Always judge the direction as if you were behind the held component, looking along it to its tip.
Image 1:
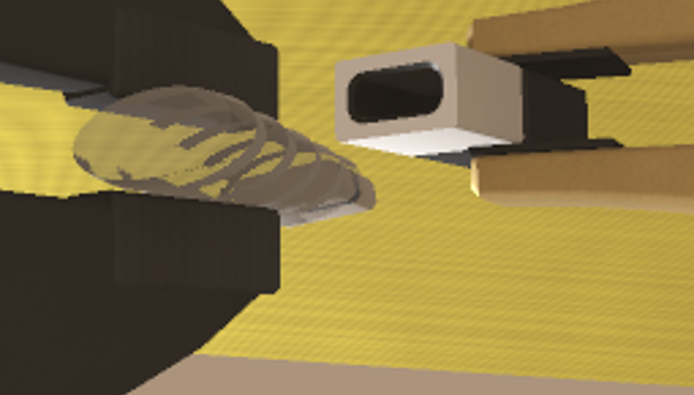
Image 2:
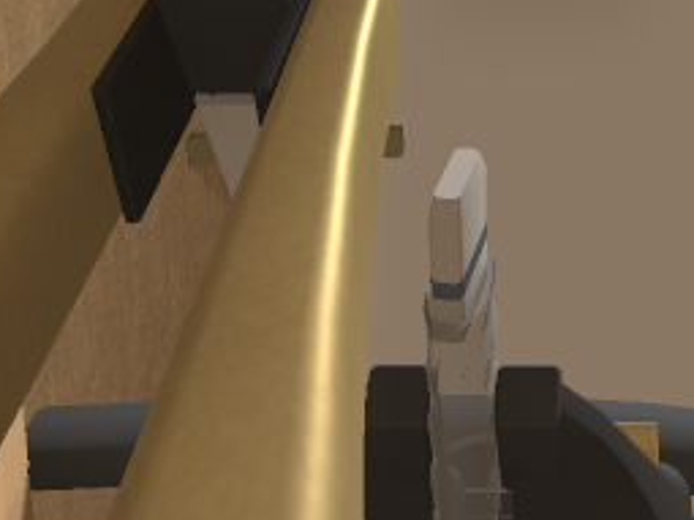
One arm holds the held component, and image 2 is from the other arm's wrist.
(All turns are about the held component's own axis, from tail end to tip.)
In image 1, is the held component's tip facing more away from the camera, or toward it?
away
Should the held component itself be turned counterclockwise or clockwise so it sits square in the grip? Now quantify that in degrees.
10° clockwise
